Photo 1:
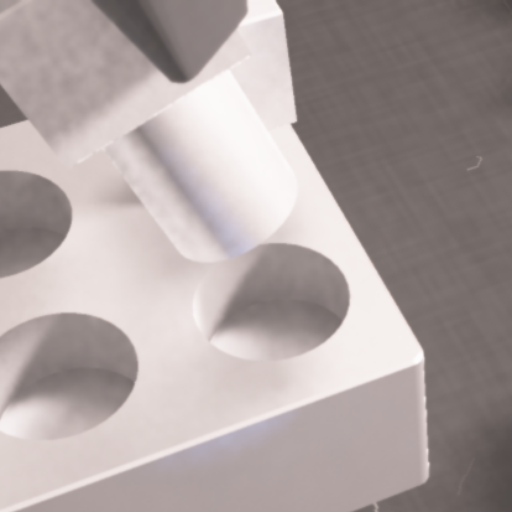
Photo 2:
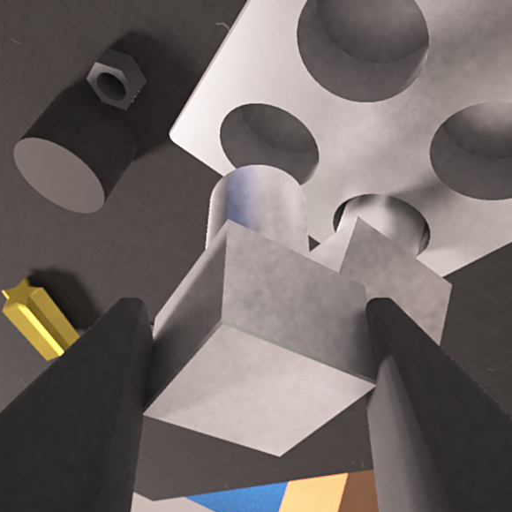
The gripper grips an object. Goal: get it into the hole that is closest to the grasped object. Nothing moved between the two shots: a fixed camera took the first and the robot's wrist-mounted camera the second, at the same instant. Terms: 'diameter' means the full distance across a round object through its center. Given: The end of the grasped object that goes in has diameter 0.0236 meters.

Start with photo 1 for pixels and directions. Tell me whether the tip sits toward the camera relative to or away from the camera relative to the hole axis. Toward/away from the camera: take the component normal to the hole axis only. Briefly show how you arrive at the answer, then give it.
Photo 1: tip at [234, 210], hole at [272, 300]
Photo 2: tip at [258, 205], hole at [268, 148]
Let g be the gap along the axis, d the offset away from photo 1's camera, and s the offset to the right in photo 1
s ≈ -3.6 mm
In photo 1 it looks 16.0 mm out along the axis: 0.67 g + 0.74 d + 0.01 s = 16.0
In photo 2 it looks 3.9 mm across the axis (right is positive): 0.91 d - 0.41 s = 3.9
Solving: g = 21.0 mm, d = 2.7 mm
=> Away

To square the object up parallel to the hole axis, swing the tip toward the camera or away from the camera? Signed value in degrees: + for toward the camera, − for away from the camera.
-7

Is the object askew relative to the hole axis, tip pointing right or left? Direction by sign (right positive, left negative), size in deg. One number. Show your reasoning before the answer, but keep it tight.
Tip at [234, 210]
30 mm back along its center line: [142, 75]
If it were straight, that would be at [209, 71]
The difference has a component of 67.3 px left
At about 6.56 px/mm, that's 67.3 / 6.56 = 10.3 mm
Its tail end leans asin(10.3 / 30) = 20° that way, so its tip points right
=> 20
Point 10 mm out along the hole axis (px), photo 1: [265, 262]
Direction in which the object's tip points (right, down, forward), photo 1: [0.34, 0.58, 0.74]
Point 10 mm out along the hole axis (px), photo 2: [256, 174]
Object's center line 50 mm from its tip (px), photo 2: [255, 368]
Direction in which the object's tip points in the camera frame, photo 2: [0.00, -0.75, 0.66]
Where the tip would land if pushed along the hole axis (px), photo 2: [284, 150]
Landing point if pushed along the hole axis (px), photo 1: [250, 292]
